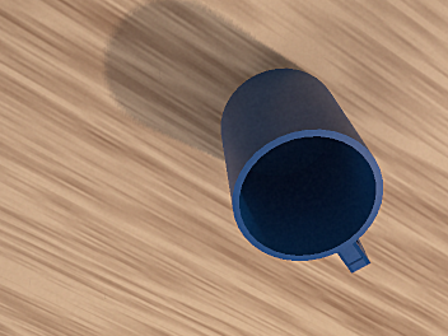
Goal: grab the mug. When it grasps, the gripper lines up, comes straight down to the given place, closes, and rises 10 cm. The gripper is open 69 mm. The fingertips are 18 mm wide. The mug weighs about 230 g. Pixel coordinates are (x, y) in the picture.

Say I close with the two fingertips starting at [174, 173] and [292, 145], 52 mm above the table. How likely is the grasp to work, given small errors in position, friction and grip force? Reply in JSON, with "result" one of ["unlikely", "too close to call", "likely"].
{"result": "likely"}
